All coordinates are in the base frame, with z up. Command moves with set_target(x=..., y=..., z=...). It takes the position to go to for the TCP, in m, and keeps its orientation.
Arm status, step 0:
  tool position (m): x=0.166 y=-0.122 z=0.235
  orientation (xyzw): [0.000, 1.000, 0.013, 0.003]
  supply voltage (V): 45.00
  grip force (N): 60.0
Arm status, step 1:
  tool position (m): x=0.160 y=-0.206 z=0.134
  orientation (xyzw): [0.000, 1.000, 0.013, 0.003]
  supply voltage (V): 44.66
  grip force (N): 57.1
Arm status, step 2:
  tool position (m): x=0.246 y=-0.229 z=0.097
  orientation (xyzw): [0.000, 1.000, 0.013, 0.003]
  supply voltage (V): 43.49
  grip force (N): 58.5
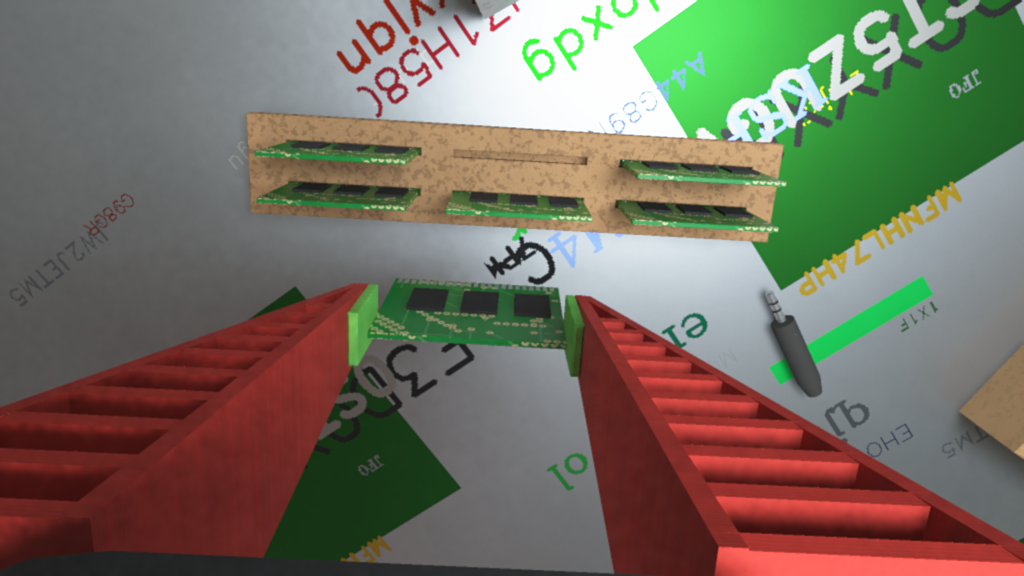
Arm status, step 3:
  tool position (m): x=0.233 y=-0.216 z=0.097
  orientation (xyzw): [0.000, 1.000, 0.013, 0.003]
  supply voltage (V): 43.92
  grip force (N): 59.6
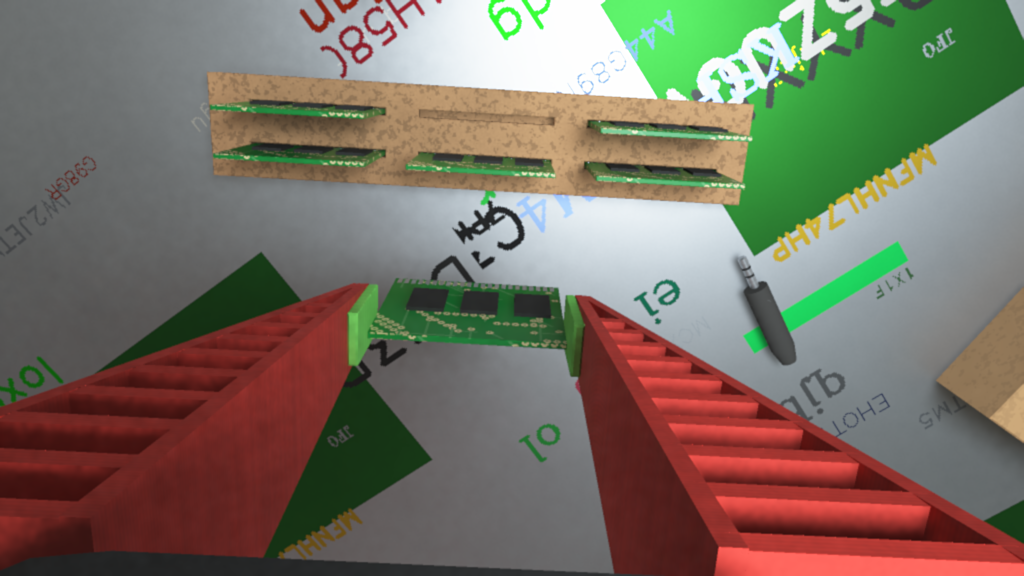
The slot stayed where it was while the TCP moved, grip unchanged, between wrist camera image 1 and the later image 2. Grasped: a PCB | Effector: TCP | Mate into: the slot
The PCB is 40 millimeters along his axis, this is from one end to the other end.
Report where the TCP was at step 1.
x=0.160 y=-0.206 z=0.134
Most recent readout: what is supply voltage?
43.92 V
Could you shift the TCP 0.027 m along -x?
set_target(x=0.206, y=-0.216, z=0.097)
